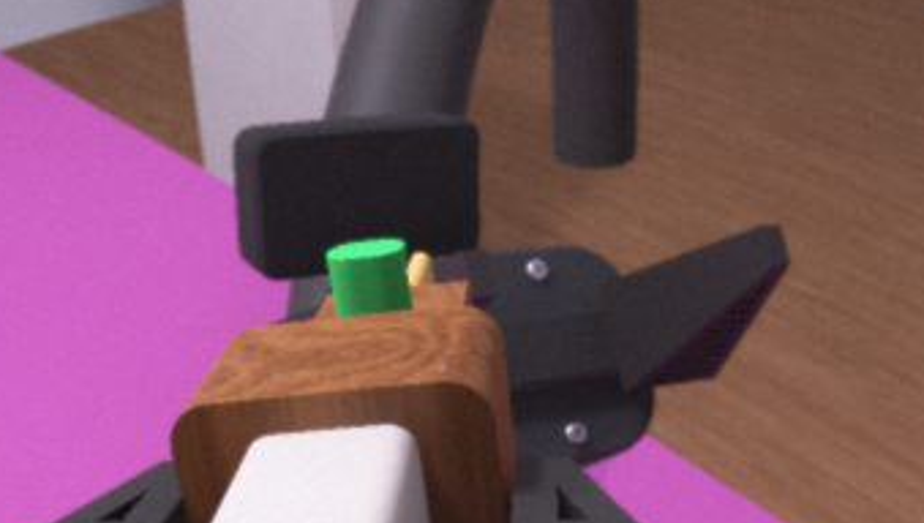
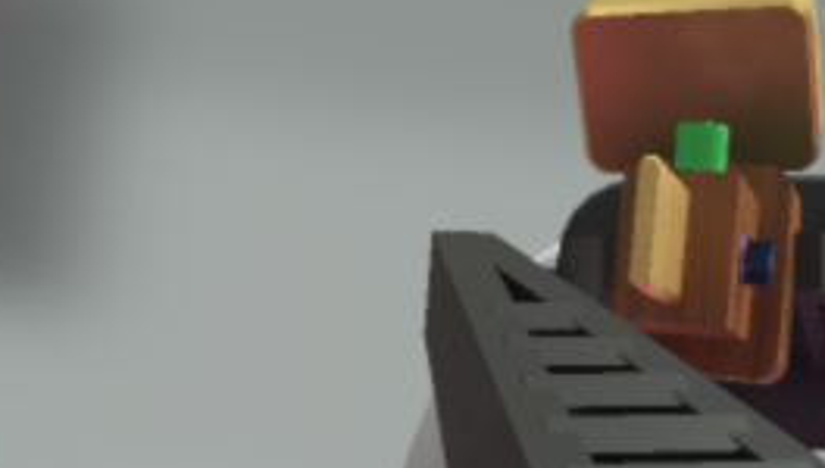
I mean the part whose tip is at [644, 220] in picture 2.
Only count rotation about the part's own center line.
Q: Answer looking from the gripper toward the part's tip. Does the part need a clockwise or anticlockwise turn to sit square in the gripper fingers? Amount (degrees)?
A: clockwise, 5°

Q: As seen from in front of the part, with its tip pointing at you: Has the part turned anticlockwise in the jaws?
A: no

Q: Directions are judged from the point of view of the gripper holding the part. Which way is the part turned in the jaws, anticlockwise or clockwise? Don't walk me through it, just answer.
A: anticlockwise
